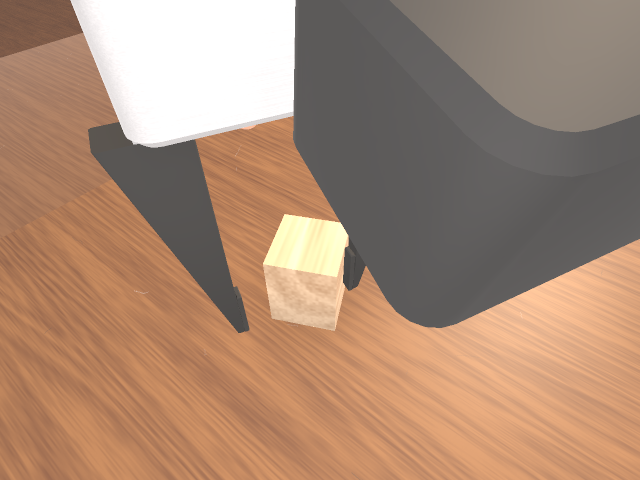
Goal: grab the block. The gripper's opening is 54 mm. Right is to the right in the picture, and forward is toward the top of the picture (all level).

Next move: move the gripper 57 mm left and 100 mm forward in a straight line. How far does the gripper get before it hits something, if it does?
About 4 mm
